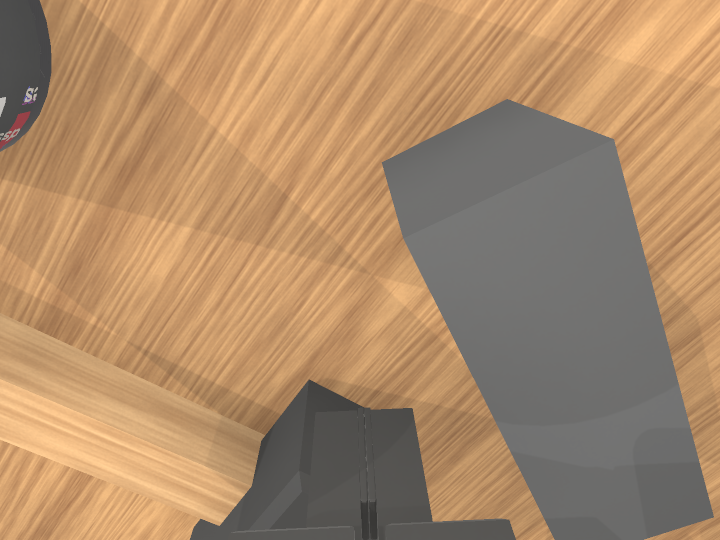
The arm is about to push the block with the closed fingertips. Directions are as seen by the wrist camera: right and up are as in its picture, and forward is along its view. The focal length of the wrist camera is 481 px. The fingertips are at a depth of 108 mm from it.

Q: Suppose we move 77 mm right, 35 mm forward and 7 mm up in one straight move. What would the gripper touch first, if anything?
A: The block
